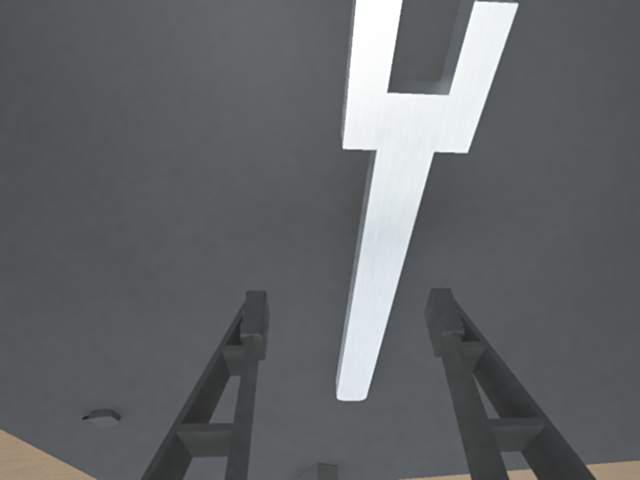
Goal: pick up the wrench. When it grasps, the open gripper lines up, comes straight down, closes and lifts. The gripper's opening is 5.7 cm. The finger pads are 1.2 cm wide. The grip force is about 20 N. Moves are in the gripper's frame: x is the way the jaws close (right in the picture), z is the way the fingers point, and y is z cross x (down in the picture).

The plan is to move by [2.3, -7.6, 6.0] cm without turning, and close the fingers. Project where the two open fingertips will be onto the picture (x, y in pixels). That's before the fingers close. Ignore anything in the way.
[328, 22] and [496, 20]

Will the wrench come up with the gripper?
No
